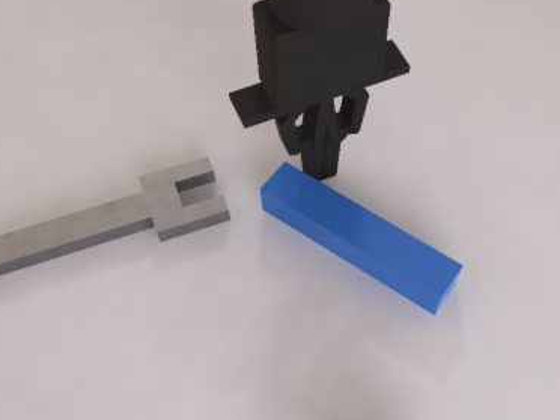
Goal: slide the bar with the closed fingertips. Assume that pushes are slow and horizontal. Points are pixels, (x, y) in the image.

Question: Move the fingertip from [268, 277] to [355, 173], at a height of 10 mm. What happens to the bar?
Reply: It slides, and turns clockwise by about 45° (seen from above).
